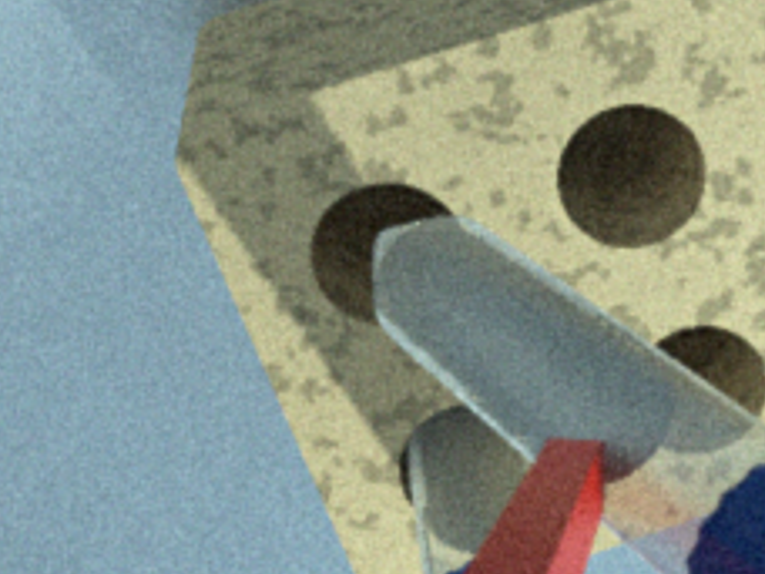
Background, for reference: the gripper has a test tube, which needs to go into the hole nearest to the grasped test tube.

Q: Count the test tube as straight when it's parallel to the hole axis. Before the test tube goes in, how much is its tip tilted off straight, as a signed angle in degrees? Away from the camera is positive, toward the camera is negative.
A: -2°
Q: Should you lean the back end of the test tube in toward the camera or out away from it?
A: toward
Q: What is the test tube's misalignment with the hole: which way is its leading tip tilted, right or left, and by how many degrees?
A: Left, 20 degrees
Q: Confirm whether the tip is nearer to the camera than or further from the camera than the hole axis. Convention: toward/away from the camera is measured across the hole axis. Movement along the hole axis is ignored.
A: nearer
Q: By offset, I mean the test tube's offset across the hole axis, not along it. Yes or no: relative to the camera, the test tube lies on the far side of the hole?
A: No
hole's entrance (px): (389, 255)
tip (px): (391, 244)
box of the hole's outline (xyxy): [310, 182, 467, 326]
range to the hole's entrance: 20.7 cm
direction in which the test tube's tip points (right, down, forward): [-0.58, -0.38, 0.72]
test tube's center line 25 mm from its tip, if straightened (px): (404, 337)
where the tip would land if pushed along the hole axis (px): (387, 216)
